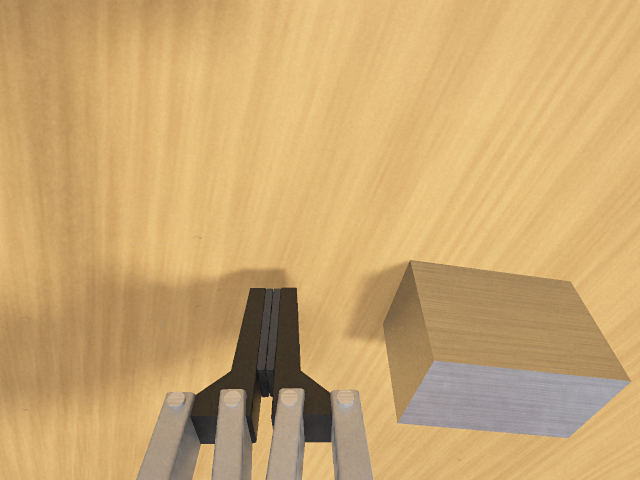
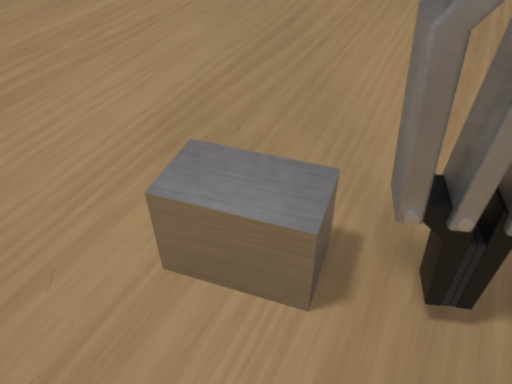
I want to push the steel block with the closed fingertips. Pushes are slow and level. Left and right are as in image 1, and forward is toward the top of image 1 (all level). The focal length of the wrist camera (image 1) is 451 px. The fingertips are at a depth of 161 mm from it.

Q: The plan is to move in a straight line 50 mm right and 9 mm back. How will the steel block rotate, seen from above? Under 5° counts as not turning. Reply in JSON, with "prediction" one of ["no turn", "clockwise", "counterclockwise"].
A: {"prediction": "no turn"}
